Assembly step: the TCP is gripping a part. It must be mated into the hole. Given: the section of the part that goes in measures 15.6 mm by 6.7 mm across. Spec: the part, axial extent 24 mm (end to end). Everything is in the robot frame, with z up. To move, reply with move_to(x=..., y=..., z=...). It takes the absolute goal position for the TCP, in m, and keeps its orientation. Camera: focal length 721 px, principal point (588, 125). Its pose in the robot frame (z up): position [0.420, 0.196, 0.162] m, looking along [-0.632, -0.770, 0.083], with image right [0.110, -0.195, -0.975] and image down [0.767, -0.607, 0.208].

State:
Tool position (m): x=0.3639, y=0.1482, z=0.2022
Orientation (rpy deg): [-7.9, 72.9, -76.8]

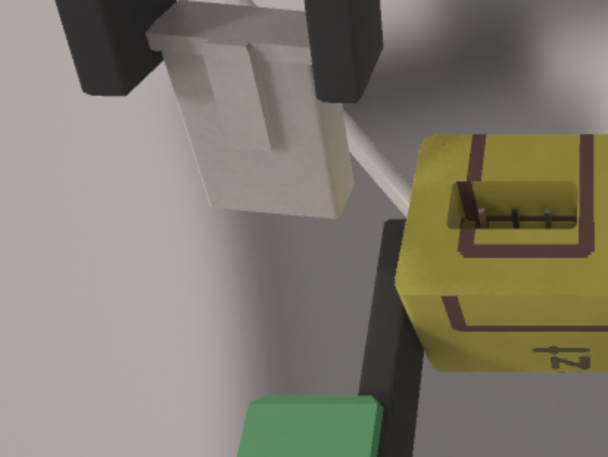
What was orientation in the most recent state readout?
[-7.9, 72.9, -76.8]
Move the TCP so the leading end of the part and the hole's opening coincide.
move_to(x=0.3670, y=0.1410, z=0.1751)
